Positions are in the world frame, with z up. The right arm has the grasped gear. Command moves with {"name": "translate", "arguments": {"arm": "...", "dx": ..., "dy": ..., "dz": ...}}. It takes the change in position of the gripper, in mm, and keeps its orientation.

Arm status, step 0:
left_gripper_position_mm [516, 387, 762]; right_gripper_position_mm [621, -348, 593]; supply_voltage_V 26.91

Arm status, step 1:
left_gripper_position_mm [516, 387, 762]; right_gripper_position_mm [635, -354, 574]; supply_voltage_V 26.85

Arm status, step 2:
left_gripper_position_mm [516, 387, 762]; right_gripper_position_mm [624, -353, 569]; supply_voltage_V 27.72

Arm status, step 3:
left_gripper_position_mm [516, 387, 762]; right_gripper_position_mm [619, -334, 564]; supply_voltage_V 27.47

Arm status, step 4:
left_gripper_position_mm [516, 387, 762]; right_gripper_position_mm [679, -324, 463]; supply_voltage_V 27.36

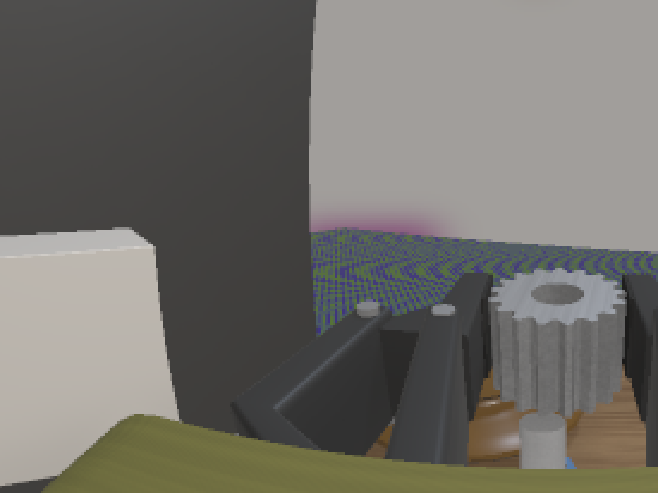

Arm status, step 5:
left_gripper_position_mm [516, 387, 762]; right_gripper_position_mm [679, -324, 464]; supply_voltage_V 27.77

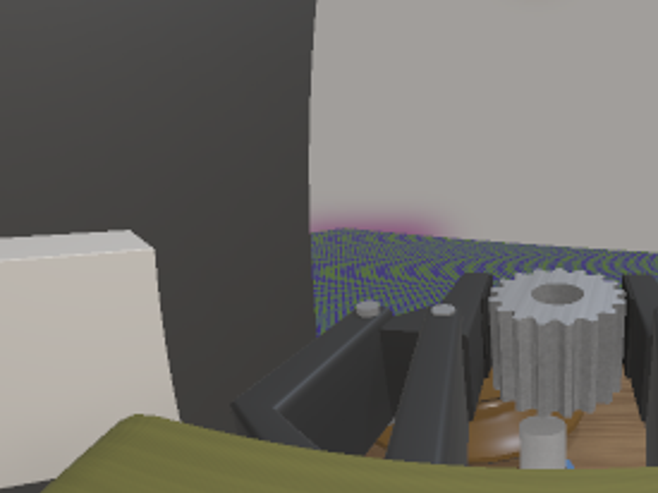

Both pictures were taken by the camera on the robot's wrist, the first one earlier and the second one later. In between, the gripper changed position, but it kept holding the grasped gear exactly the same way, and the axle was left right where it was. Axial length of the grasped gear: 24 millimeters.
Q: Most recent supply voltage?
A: 27.77 V
